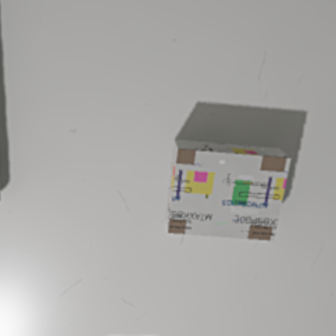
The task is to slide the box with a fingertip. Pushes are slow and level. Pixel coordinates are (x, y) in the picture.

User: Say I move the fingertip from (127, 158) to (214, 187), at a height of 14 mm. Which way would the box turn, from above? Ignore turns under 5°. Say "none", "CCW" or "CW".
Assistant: none
